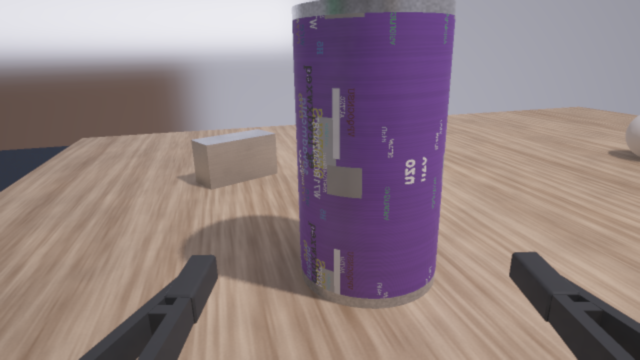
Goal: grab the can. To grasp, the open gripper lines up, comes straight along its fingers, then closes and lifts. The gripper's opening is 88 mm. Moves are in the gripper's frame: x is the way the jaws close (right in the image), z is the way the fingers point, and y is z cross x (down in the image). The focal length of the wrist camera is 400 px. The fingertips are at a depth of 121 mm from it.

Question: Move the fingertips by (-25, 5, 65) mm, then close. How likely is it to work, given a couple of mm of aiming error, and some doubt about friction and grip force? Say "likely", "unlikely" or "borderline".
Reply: unlikely
